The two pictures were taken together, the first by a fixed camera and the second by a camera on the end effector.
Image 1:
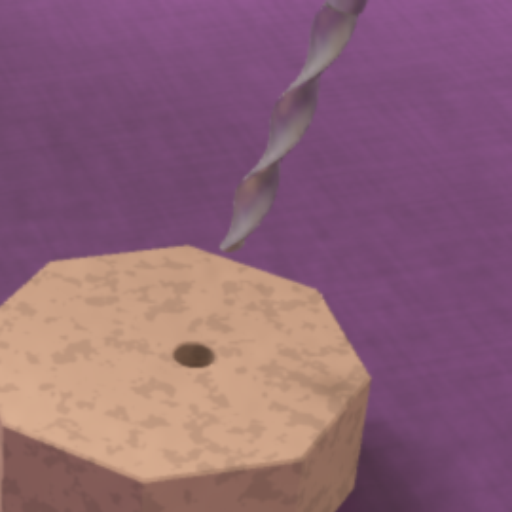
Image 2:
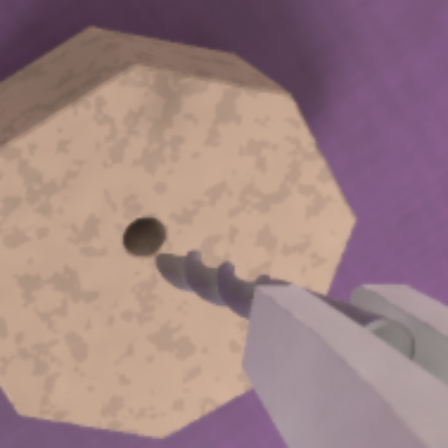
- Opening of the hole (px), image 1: (194, 354)
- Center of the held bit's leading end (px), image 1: (232, 244)
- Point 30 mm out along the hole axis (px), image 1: (217, 104)
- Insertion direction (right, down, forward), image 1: [0.02, 0.78, 0.63]
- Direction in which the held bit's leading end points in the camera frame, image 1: [-0.27, 0.73, 0.63]
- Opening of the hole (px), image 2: (145, 237)
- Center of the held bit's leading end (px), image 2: (174, 264)
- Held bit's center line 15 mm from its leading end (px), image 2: (222, 283)
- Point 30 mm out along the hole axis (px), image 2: (257, 361)
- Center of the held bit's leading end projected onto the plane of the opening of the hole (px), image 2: (130, 215)
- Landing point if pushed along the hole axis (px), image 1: (221, 350)
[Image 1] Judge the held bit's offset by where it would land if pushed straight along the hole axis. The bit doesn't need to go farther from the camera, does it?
No, it doesn't.
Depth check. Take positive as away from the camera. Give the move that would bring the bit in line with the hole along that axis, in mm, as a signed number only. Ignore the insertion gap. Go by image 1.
-1.2
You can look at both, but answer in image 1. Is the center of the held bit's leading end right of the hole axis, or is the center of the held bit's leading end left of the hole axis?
Right
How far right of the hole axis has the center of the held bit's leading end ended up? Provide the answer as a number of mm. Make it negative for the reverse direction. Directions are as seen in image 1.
2.8
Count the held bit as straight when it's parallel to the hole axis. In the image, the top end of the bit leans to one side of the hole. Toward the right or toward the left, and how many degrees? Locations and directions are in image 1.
Toward the right, 16°
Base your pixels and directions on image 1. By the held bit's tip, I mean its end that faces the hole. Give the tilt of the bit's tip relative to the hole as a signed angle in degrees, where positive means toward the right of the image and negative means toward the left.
-16°
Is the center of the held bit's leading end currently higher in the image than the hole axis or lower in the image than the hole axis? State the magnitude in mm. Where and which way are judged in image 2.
2.4 mm higher
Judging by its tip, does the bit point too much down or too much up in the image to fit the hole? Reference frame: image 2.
down
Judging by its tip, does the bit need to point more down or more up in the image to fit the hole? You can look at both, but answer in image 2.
up
